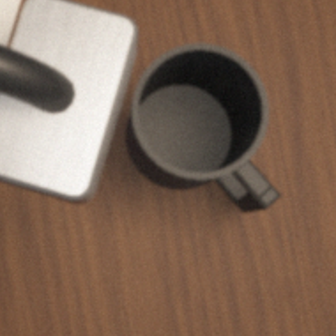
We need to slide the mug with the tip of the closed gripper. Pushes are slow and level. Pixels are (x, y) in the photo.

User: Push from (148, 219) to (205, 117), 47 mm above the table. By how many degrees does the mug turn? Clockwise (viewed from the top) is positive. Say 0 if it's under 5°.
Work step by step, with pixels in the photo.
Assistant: In the photo, it goes mostly up.
The center of mass is at (194, 133).
The push's line passes through the center of mass.
Pushing up, through the center of mass, slides it with almost no turn.
Answer: 0
